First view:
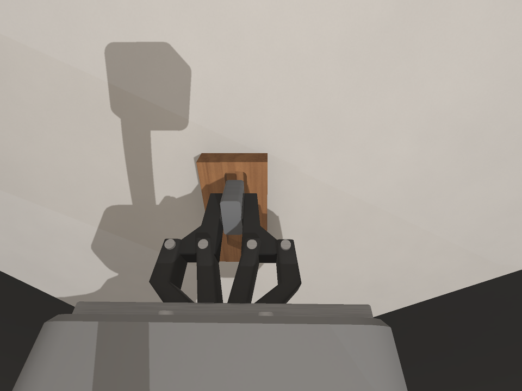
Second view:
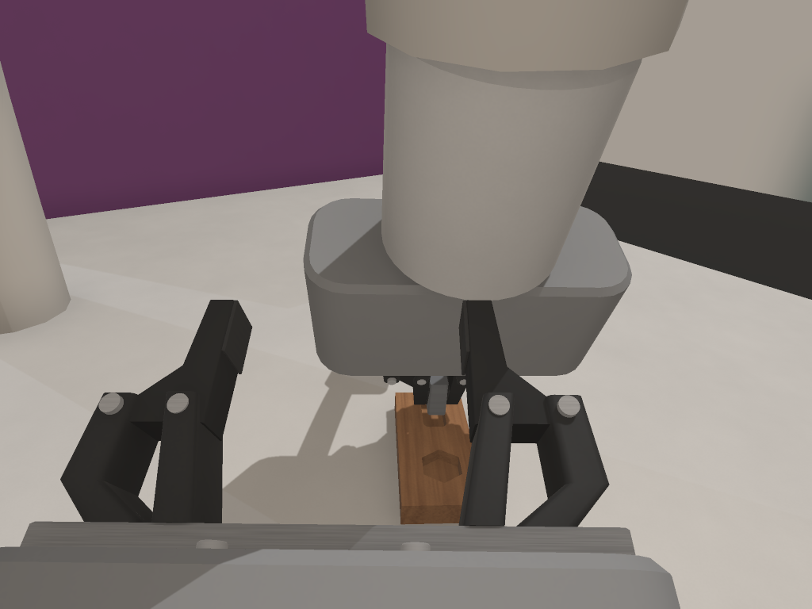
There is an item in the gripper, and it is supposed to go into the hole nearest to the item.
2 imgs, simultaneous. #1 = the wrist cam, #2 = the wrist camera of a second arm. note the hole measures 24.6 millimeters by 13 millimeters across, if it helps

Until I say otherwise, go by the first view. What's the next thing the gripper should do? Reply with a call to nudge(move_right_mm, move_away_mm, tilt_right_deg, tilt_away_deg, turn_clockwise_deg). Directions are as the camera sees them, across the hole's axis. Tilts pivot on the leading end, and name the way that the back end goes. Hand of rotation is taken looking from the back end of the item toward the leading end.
nudge(-0.4, 0.0, 0, 0, 0)
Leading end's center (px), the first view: (236, 196)
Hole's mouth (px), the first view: (236, 189)
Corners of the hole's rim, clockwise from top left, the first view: (223, 171), (246, 171), (248, 206), (227, 206)
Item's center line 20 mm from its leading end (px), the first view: (231, 218)
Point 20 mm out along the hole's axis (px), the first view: (232, 209)
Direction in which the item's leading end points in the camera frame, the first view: [0.01, -0.55, 0.83]
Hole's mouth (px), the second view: (433, 412)
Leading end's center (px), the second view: (434, 402)
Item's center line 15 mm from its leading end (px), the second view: (436, 381)
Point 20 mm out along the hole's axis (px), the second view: (435, 384)
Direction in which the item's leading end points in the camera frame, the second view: [-0.04, 0.89, 0.46]
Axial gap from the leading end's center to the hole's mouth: 0.69 cm
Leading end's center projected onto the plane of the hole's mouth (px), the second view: (433, 412)
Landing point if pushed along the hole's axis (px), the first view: (237, 189)

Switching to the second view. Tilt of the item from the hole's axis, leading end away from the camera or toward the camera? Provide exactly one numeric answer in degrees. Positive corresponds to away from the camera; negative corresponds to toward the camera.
0
